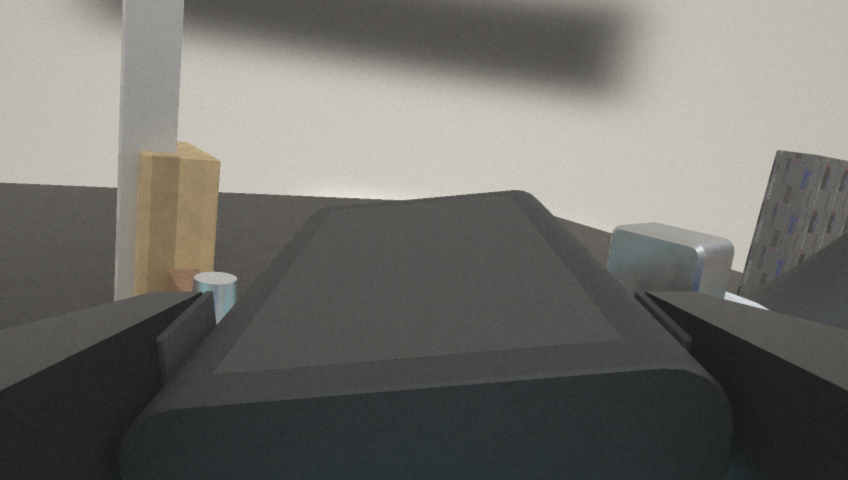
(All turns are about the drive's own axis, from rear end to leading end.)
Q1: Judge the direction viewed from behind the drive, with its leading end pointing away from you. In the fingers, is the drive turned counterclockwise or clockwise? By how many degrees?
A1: counterclockwise, 5.3 degrees
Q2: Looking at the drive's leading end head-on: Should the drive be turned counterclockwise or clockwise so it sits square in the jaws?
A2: counterclockwise
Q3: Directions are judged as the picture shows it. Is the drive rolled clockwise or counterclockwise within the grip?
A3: counterclockwise
